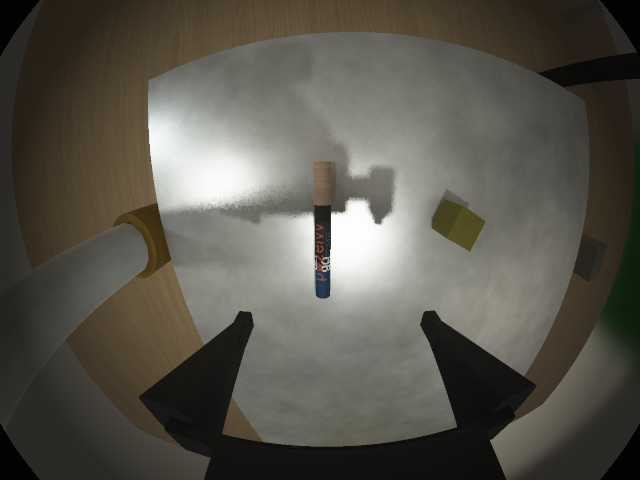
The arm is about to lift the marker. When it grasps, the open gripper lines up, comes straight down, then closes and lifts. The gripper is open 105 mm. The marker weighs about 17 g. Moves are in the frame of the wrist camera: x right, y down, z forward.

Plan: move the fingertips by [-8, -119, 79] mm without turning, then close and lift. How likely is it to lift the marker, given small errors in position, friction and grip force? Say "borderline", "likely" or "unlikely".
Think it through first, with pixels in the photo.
Open fingertips: [269, 166] and [378, 167]
Their height above the table: 5 mm
Way in: clear.
The fingers overlap it by 11 mm from their tips.
Width at the pads: 15 mm
Once gripped, the pads press on it head-on.
Weight: about 17 g
Center of mass: [322, 233], 67 mm horizontally from the middle of where it's gripped
The pads can hold that.
Answer: likely

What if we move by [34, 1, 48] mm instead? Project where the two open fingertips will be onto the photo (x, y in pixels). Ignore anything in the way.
[310, 301] and [432, 297]

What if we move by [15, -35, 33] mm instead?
[284, 259] and [424, 259]

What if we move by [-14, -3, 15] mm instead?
[239, 306] and [393, 309]

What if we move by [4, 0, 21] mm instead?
[266, 309] and [414, 308]

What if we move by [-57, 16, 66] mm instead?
[217, 307] and [328, 314]

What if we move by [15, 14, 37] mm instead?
[286, 321] and [418, 318]

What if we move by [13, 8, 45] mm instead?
[284, 310] and [412, 308]

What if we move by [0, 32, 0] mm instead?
[257, 363] and [415, 361]
